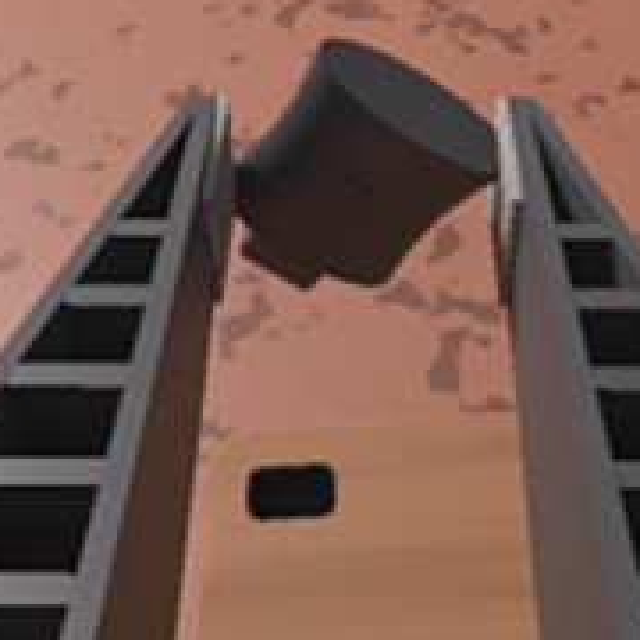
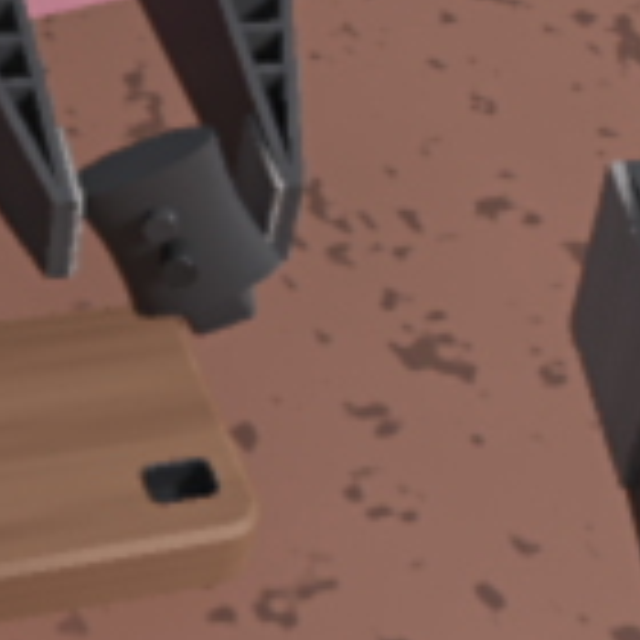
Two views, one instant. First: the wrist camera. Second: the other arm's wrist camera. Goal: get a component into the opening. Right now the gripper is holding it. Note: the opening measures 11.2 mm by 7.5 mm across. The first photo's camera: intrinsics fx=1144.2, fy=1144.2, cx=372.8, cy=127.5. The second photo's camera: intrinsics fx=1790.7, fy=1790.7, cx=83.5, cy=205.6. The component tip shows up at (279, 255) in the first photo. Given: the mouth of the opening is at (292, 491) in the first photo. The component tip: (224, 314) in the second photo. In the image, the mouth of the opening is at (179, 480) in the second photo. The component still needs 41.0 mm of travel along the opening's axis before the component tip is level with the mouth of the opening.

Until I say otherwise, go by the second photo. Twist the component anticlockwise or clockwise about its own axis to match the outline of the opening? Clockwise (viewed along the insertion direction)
Anticlockwise
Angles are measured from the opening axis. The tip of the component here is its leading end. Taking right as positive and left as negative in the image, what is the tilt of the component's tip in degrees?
32°
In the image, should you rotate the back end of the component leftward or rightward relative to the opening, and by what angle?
Rightward, 32°
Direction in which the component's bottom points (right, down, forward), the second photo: [0.44, 0.72, 0.54]
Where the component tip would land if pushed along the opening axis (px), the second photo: (183, 499)
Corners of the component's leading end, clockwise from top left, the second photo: (193, 311), (252, 291), (255, 317), (195, 338)
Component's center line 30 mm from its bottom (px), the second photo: (135, 161)
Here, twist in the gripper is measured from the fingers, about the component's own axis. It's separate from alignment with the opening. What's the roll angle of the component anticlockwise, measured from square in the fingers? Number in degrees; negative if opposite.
-15
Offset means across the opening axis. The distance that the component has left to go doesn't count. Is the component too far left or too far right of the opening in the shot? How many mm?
Right, 1 mm
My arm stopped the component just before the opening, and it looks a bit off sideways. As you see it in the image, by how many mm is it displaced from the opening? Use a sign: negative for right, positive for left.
-1 mm
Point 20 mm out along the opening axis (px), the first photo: (284, 398)
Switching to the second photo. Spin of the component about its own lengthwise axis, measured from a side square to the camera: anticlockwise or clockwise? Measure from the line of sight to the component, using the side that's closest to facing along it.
Clockwise
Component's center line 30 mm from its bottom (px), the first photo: (419, 106)
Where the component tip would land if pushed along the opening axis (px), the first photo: (295, 466)
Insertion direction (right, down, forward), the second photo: [-0.11, 0.75, 0.65]
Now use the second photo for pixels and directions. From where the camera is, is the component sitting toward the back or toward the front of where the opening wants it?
front
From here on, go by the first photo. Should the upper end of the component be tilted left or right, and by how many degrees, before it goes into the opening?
Left, 29 degrees
